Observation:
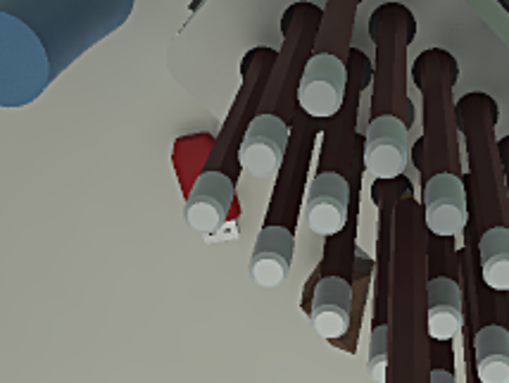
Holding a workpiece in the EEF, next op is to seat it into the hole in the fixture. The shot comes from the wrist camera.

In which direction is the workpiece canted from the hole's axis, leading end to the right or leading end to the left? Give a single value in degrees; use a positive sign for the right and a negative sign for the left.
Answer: 0
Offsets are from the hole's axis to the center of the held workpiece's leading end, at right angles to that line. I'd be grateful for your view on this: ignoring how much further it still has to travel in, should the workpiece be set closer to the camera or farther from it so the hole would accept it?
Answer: closer
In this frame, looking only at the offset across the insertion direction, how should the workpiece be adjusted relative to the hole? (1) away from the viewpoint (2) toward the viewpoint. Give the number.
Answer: 2
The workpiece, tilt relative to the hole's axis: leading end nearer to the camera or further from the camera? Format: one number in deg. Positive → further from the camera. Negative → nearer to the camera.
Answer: 0
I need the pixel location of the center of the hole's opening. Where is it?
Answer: x=392, y=113
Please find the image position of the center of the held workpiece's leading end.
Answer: x=407, y=190
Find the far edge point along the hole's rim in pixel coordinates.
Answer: x=392, y=135
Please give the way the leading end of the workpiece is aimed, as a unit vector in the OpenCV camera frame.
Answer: [0.00, -0.55, 0.83]
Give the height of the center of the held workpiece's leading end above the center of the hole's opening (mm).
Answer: 45
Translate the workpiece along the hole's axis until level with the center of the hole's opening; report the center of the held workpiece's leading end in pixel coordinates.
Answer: x=407, y=124
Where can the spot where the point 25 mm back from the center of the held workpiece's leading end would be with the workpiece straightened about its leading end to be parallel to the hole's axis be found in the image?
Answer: x=407, y=237
